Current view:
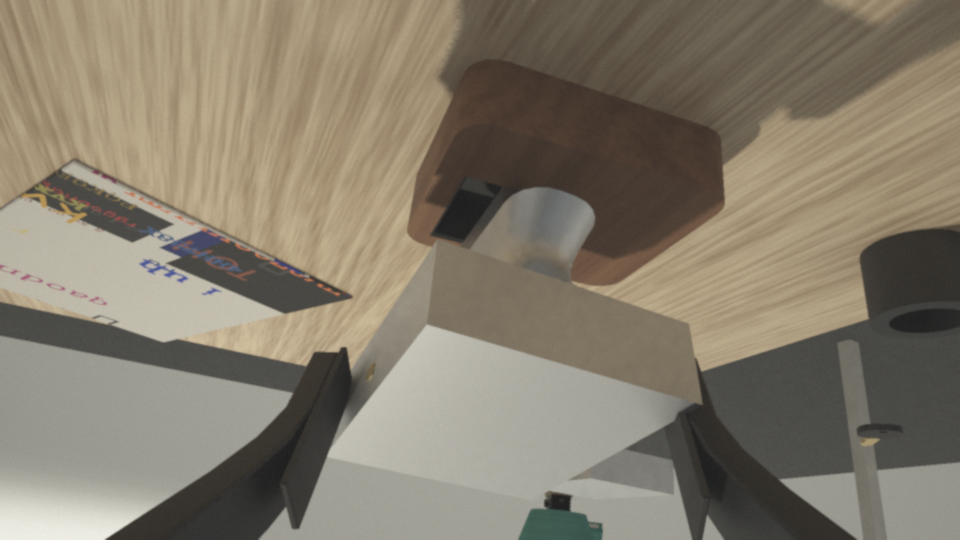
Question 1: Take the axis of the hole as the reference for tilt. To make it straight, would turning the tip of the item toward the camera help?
Yes
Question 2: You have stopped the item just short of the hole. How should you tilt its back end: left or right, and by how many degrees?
Left, 2°
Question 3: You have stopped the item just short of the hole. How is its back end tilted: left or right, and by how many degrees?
Right, 2°
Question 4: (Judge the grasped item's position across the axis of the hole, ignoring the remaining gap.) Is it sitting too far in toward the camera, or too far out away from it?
Too far in toward the camera
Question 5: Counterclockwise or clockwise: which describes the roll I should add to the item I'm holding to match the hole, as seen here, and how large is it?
Counterclockwise, 5°.
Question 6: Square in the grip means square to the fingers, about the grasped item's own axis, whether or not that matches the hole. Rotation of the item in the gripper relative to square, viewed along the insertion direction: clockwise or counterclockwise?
Clockwise
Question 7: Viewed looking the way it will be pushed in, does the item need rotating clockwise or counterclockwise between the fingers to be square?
counterclockwise
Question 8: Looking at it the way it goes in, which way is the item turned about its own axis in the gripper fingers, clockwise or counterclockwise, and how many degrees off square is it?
29° clockwise
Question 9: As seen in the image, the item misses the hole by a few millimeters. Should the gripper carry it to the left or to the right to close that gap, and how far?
To the left, 6.2 mm
